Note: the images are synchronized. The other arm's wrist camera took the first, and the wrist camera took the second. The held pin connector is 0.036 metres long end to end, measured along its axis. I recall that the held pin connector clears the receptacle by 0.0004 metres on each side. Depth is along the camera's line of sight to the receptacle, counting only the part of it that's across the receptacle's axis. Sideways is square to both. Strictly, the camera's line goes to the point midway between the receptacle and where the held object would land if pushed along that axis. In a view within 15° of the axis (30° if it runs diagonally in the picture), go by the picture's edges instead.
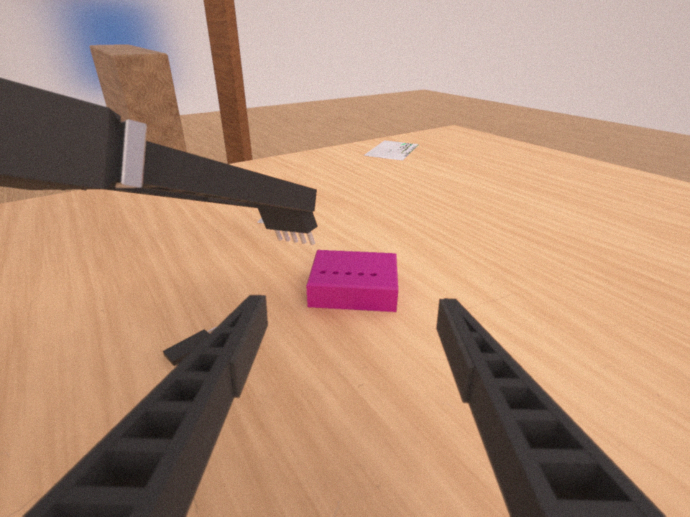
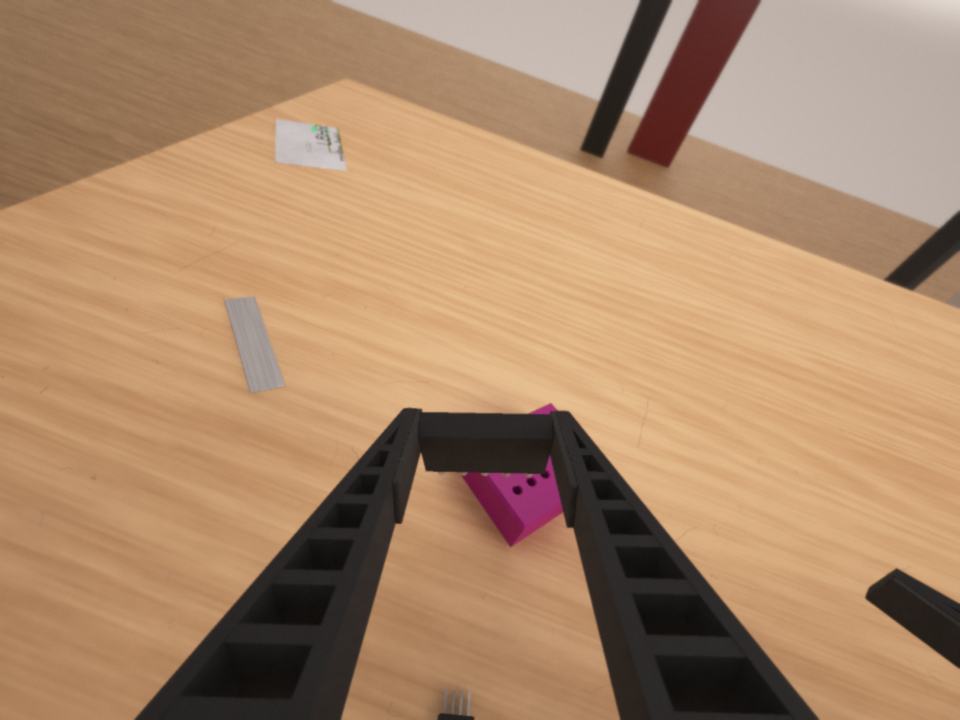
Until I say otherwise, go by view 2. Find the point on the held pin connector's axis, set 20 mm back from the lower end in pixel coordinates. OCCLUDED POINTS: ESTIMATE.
(485, 447)

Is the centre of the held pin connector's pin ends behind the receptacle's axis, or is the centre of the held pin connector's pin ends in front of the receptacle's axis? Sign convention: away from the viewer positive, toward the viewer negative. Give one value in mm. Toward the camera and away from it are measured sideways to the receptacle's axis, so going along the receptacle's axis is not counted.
-27.6

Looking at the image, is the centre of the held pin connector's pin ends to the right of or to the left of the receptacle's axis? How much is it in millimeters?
20.3 mm left

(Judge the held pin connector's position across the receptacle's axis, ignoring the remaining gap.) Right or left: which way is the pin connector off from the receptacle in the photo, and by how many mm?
Left, 20.3 mm

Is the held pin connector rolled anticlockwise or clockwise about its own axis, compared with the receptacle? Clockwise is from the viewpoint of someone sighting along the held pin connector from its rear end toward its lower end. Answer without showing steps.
clockwise

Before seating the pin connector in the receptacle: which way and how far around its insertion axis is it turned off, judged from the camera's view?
clockwise 36.1°

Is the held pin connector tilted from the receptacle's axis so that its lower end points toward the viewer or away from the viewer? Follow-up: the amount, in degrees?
14.5° away

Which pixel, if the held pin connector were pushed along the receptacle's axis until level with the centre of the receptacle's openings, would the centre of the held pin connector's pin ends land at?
(473, 493)

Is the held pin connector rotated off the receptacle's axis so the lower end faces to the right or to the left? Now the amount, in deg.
8.6° right

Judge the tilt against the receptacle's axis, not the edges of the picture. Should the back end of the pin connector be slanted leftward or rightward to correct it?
It should be slanted rightward.

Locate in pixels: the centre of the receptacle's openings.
(544, 473)

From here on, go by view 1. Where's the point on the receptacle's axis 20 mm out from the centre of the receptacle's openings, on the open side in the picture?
(348, 245)

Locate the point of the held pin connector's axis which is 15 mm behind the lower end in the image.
(287, 220)

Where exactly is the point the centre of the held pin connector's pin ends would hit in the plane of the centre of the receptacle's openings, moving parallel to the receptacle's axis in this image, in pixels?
(297, 264)

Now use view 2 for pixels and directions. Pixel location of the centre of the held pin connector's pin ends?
(484, 472)

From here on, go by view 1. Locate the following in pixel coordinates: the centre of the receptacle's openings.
(347, 272)

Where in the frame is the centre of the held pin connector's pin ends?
(296, 241)

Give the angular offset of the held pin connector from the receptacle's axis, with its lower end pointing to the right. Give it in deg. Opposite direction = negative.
16.1

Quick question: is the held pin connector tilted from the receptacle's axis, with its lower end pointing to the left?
no
